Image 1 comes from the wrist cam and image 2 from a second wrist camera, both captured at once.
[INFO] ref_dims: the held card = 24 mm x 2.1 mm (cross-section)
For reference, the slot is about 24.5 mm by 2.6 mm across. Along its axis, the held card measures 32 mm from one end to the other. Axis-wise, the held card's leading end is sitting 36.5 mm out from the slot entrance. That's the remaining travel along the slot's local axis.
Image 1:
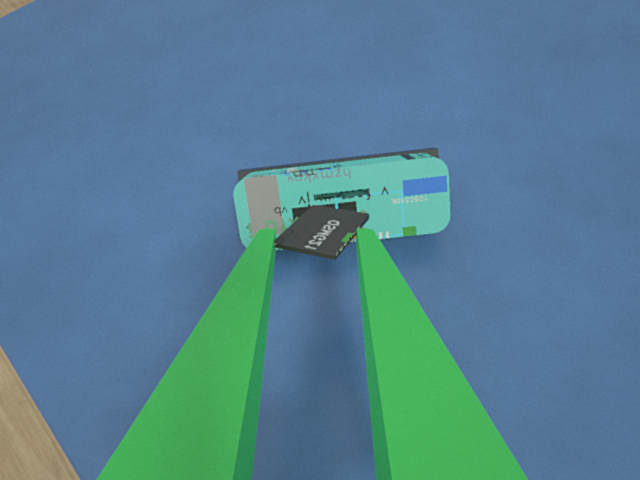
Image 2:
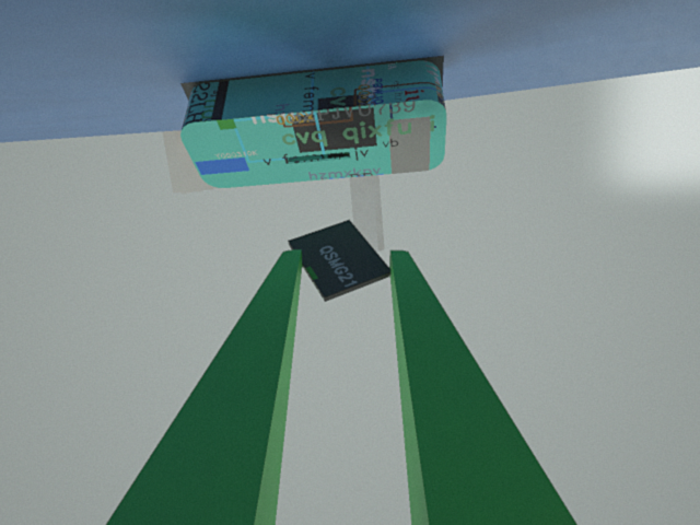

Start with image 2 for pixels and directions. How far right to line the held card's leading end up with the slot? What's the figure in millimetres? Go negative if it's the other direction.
-1.3
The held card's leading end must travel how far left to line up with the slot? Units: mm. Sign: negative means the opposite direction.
+1.3
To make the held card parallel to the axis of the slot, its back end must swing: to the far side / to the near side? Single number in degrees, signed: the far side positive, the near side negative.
+18
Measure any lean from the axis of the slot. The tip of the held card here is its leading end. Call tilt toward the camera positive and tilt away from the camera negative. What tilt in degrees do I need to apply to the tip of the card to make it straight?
+18°
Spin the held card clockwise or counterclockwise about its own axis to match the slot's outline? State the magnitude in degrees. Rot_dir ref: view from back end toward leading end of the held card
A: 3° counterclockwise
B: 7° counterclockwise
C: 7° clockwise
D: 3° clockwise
B
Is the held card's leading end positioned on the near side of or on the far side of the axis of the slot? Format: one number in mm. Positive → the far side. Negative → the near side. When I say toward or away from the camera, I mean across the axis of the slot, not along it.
0.0
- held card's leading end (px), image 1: [340, 211]
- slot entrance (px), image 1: [341, 195]
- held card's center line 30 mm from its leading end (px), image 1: [305, 248]
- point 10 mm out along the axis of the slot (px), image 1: [341, 198]
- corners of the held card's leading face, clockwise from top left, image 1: [313, 204], [369, 213], [369, 218], [313, 209]
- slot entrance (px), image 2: [318, 158]
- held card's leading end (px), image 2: [319, 231]
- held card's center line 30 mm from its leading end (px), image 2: [356, 282]
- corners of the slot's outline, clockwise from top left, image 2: [287, 158], [348, 152], [349, 157], [288, 163]
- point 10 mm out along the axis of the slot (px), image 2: [317, 176]
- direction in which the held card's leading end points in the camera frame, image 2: [-0.44, -0.58, 0.68]
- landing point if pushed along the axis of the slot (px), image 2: [321, 158]
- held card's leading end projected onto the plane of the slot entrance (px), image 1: [338, 194]
